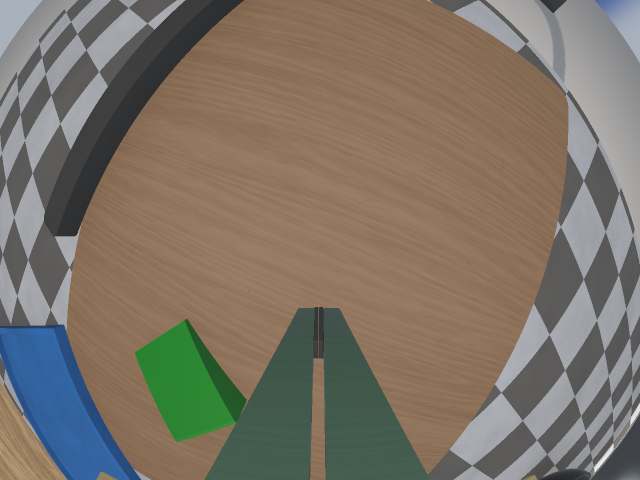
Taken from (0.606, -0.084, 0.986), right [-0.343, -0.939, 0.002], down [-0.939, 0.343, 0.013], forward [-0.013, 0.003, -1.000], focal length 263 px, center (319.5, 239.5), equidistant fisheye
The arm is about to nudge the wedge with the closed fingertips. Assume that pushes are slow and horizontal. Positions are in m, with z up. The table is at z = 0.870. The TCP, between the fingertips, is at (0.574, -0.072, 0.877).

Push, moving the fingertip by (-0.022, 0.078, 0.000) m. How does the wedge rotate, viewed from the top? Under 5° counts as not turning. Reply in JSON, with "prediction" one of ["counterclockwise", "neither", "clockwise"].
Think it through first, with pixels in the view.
The push goes from (318, 314) to (192, 392).
In the view, it goes mostly left.
The center of mass is at (189, 392).
The push's line passes through the center of mass.
Pushing left, through the center of mass, slides it with almost no turn.
Answer: {"prediction": "neither"}

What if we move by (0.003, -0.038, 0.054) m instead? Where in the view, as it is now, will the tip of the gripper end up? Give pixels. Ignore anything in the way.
(464, 311)

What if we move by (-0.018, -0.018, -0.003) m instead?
(369, 335)
